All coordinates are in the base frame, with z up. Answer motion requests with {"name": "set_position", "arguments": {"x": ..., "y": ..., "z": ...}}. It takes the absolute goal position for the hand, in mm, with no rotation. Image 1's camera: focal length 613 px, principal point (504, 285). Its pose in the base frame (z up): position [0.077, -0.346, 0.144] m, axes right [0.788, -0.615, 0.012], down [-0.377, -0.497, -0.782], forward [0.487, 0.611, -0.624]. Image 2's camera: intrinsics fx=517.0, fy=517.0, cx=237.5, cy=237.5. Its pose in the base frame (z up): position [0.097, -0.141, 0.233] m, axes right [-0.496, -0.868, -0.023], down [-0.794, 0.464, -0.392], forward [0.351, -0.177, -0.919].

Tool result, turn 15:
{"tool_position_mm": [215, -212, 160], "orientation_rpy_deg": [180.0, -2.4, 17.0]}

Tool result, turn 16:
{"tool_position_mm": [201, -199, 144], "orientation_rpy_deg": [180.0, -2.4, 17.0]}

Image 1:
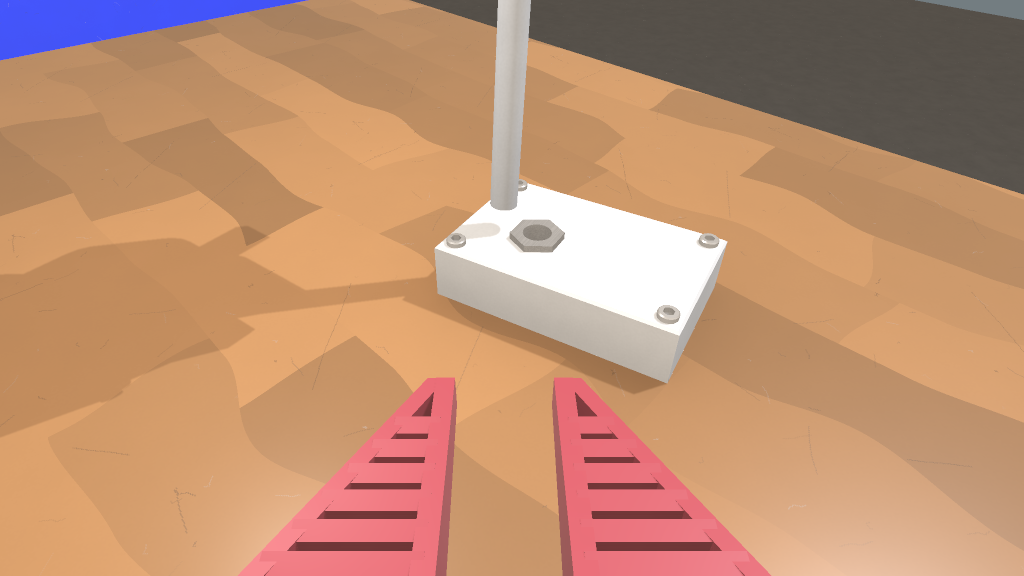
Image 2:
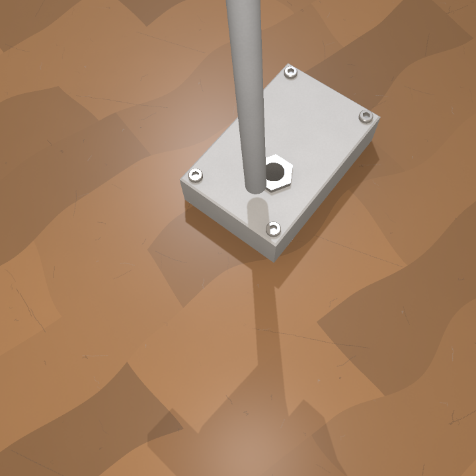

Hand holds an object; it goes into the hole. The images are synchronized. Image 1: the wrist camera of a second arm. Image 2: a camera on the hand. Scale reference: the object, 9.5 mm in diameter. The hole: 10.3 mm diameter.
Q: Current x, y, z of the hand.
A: [201, -199, 144]
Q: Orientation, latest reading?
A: [180.0, -2.4, 17.0]
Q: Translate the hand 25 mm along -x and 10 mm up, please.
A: {"name": "set_position", "arguments": {"x": 176, "y": -199, "z": 154}}
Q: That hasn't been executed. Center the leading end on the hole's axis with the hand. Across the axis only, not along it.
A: {"name": "set_position", "arguments": {"x": 206, "y": -212, "z": 144}}
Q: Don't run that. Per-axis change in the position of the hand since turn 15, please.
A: [-14, 13, -16]
